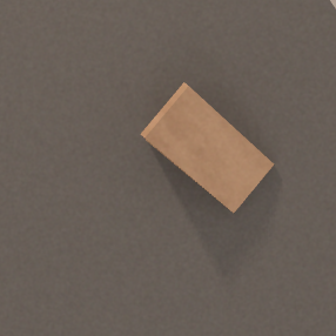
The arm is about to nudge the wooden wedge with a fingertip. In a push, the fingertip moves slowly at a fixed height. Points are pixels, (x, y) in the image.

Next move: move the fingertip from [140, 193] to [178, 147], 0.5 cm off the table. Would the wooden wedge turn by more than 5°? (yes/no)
yes
